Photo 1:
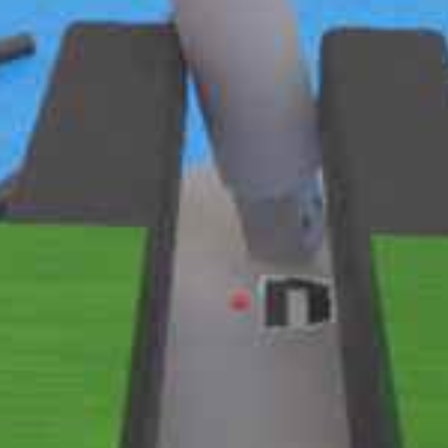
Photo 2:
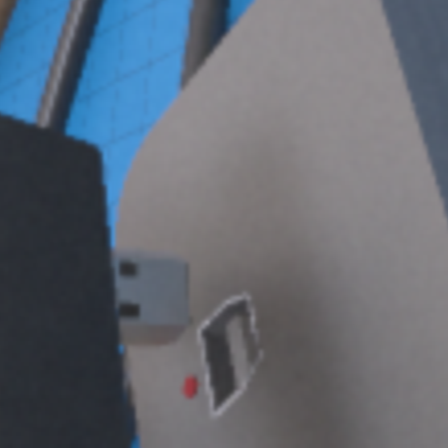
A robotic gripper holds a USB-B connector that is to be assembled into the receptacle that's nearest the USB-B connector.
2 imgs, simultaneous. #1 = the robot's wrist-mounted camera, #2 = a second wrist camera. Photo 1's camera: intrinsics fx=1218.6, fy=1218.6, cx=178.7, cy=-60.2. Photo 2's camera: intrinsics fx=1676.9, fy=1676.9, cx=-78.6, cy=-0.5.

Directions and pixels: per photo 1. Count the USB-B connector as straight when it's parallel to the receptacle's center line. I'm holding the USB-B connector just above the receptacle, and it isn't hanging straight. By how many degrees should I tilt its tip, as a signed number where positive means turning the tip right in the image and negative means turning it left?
-9°
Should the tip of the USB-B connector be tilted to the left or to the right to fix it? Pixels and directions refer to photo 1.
The tip should be tilted to the left.
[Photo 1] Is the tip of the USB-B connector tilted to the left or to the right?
The tip is tilted to the right.
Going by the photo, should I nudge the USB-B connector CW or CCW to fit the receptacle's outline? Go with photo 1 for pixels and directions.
Nudge it 26° CCW.
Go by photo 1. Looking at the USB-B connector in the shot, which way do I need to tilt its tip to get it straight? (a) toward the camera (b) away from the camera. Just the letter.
a
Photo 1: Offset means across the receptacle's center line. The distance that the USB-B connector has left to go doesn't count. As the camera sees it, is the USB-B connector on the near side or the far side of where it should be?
the far side
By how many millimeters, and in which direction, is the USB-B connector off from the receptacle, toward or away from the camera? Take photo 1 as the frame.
4 mm away from the camera
